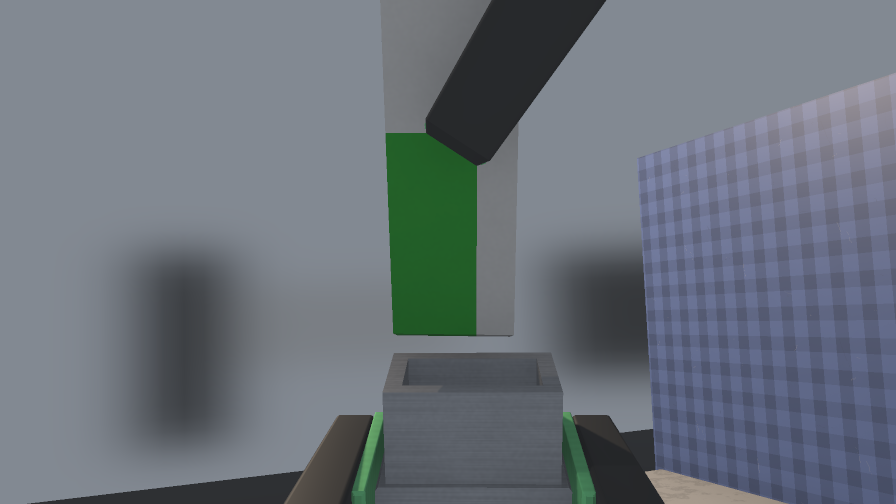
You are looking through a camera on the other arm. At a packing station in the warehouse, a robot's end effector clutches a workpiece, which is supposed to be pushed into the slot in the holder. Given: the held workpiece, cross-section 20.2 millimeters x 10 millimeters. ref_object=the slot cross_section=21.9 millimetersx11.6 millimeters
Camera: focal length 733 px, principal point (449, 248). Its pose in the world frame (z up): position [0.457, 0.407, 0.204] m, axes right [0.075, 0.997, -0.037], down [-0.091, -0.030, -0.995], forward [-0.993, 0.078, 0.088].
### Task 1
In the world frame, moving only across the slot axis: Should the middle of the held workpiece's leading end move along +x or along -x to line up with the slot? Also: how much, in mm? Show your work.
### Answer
Move right ≈ 2.9 mm, along [0.09, 1.00, -0.03]
Move farther from the camera ≈ -9.4 mm, along [-0.95, 0.10, 0.30]
x: 2.9 × 0.09 + -9.4 × -0.95 = 9.2 mm
Answer: +x, 9.2 mm
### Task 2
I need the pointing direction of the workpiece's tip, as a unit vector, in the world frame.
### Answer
[-0.42, 0.01, -0.91]
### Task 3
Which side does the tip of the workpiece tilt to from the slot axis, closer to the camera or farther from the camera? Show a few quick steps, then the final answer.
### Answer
If it were straight, the workpiece would be seen about 72° from end-on
It's seen about 65° from end-on
Its rear end leans 72 - 65 = 7° closer to the camera, so its tip points farther from the camera
Answer: Farther
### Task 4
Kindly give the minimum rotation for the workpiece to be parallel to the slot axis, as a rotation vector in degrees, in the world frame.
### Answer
[0, -7, 0]
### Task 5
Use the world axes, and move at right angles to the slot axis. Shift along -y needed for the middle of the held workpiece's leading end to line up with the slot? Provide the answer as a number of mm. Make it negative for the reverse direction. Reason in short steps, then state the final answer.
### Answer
Move right ≈ 2.9 mm, along [0.09, 1.00, -0.03]
Move farther from the camera ≈ -9.4 mm, along [-0.95, 0.10, 0.30]
y: 2.9 × 1.0 + -9.4 × 0.1 = 2.0 mm
Answer: -2.0
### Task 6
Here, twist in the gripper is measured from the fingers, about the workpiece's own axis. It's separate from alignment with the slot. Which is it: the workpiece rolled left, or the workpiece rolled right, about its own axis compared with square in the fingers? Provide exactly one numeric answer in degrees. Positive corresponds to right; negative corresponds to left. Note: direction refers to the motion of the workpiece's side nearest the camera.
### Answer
0
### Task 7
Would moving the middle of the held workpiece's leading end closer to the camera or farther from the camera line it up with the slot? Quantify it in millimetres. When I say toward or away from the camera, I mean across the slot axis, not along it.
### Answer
Closer, 9.4 mm
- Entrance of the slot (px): (472, 371)
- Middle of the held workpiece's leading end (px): (454, 324)
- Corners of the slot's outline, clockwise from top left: (408, 358), (536, 358), (543, 385), (401, 385)
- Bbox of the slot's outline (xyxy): [401, 358, 543, 385]
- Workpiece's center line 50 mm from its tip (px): (452, 24)
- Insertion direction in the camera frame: [0.01, 0.98, 0.21]
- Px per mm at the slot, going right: 6.2
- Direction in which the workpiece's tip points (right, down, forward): [0.01, 0.94, 0.33]
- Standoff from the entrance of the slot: 4.8 mm
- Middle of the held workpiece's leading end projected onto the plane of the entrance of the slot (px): (454, 351)
